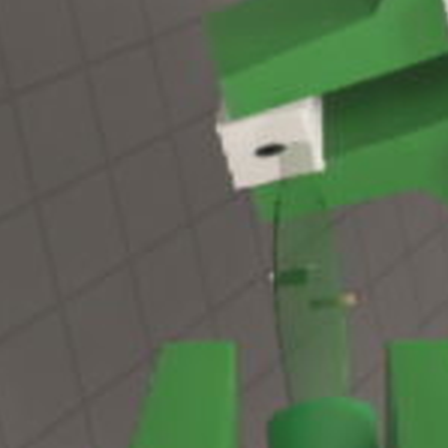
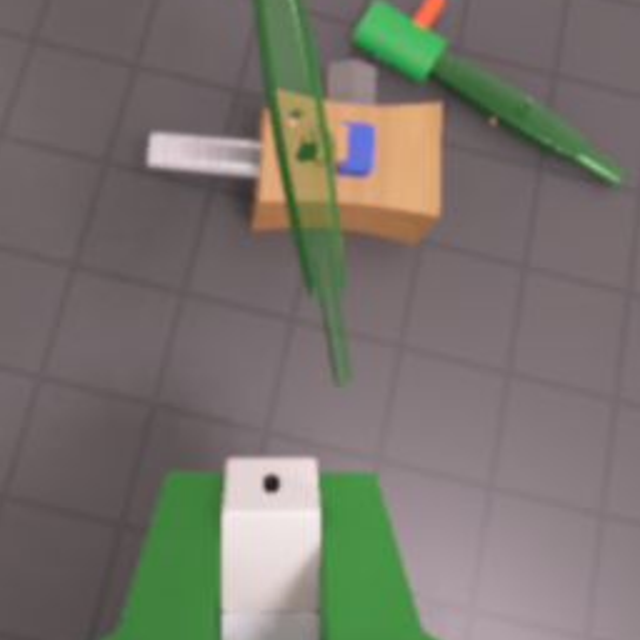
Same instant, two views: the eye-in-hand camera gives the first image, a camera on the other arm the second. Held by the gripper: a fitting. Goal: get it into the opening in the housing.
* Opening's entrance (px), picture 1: [269, 150]
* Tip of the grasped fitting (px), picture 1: [294, 146]
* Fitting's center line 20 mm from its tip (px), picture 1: [307, 279]
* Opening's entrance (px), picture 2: [271, 483]
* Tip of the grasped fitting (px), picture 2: [342, 379]
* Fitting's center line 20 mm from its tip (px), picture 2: [304, 150]
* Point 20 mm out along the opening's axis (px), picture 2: [273, 269]
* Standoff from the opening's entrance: 11.9 mm
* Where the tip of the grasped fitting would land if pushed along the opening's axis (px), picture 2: [340, 509]
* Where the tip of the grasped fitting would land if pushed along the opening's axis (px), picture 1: [295, 96]
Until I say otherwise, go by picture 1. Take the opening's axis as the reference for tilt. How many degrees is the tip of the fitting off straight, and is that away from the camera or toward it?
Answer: 9.4°, toward the camera
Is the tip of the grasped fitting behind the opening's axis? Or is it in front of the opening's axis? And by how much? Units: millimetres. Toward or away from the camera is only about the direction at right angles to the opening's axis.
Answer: 7.0 mm in front
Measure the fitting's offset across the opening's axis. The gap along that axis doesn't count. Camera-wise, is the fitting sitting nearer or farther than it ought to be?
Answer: nearer
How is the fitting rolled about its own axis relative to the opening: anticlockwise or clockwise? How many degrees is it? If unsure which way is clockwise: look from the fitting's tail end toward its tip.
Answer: 8.0° clockwise
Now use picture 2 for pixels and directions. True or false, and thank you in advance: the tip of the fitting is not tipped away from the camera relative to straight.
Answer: False
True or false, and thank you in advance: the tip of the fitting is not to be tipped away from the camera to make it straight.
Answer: True
